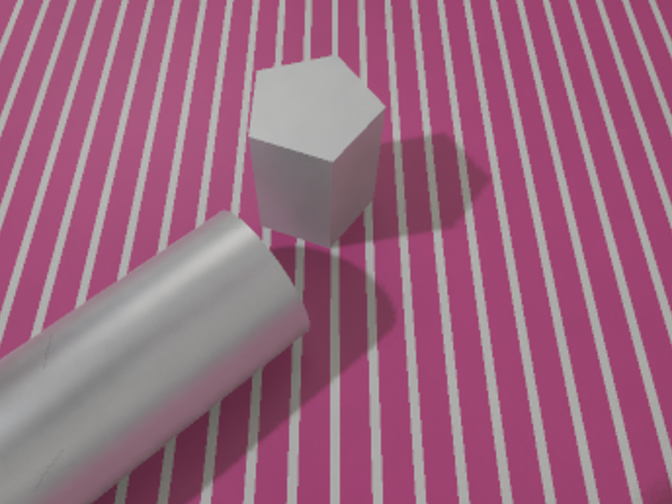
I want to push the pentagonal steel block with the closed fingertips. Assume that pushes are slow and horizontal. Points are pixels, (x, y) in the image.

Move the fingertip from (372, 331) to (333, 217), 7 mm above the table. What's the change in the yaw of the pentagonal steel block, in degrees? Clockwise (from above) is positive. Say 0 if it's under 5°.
0
